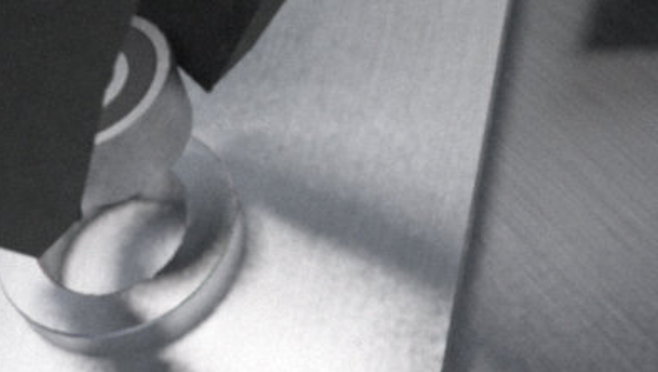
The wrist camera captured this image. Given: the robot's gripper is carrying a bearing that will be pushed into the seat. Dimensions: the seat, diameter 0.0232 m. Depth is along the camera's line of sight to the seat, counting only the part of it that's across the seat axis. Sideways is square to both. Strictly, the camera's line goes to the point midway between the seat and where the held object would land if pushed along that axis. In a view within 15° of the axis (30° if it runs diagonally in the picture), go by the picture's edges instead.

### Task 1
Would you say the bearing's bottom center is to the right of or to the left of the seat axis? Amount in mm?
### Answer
right, 5.6 mm

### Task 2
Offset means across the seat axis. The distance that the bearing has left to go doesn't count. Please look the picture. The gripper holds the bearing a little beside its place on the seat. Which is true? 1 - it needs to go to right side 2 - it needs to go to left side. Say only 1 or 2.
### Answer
2

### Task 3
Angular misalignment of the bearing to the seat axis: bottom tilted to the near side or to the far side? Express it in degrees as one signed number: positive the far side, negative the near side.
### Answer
-2

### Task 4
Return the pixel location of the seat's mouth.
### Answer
(109, 223)

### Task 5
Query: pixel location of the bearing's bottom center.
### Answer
(109, 135)

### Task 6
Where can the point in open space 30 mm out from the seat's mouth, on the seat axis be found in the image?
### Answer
(29, 81)

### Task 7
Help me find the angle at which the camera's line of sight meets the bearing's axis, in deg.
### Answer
47°

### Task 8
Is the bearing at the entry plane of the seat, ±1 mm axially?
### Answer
no

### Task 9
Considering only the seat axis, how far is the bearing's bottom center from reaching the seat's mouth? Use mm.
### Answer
16.2 mm

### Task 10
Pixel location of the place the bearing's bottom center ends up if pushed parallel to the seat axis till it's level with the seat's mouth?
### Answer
(143, 207)
